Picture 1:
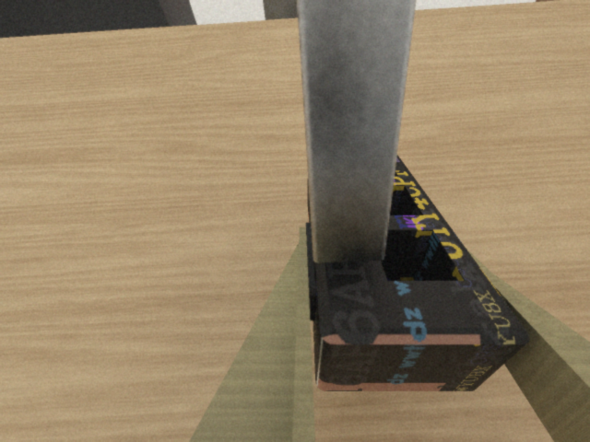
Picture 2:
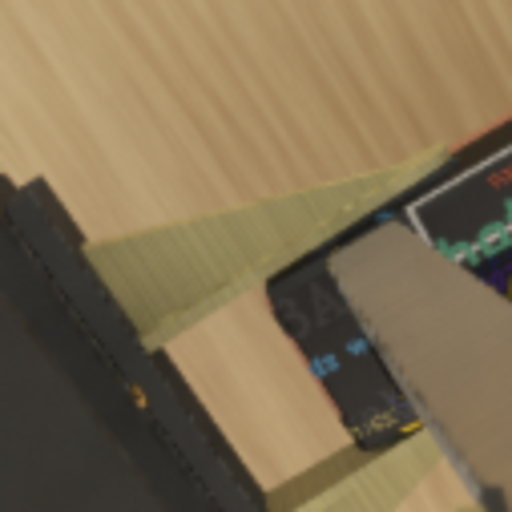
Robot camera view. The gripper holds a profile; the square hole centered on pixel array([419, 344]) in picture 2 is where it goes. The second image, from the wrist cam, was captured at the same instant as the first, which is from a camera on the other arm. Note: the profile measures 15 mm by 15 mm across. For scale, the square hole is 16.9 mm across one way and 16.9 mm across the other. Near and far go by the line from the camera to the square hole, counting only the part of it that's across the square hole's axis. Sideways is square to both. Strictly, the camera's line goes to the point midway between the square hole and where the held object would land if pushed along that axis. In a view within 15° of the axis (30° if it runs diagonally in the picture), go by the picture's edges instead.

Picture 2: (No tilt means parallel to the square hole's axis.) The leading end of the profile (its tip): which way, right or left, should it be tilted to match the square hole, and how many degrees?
Right, 5°

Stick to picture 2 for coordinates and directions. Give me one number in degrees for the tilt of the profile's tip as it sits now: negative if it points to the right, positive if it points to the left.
+5°

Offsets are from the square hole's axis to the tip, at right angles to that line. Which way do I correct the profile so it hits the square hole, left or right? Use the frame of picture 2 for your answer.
right

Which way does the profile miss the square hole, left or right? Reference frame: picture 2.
left

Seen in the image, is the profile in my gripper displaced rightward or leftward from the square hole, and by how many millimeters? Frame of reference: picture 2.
Leftward, 2.6 mm

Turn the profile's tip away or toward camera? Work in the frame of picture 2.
toward

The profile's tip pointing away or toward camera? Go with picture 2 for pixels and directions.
away

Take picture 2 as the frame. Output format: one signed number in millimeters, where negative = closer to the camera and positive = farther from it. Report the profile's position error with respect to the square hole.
-16.7

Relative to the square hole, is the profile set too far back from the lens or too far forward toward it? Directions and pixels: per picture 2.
Too far forward toward the lens, 16.7 mm.

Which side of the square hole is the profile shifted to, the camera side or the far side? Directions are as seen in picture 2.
The camera side, 16.7 mm.
